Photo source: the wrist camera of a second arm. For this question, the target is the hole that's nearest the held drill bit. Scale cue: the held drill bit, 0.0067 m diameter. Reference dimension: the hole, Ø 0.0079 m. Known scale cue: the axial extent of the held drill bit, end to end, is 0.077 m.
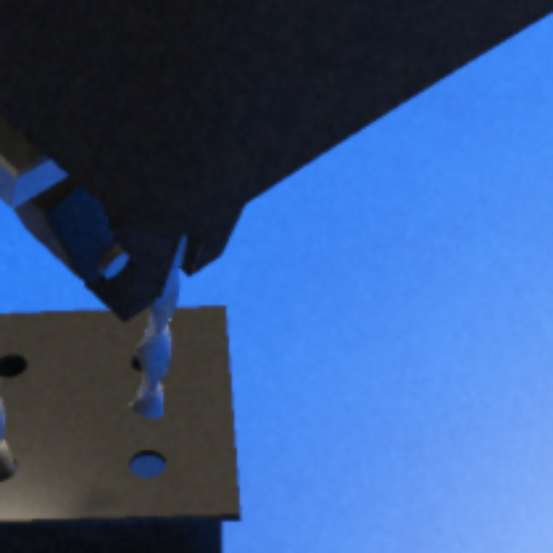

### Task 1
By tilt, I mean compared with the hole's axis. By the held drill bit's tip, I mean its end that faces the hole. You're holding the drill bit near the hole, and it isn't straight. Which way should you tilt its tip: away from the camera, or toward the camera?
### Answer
toward

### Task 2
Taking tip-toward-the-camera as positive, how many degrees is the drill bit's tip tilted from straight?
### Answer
-6.7 degrees

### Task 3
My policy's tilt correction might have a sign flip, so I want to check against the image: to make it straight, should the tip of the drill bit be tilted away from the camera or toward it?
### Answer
The tip should be tilted toward the camera.

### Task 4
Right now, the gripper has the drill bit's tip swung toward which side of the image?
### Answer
Left

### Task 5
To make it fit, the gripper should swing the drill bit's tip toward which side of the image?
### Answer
Right

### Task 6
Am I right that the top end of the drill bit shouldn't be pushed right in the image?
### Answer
Yes
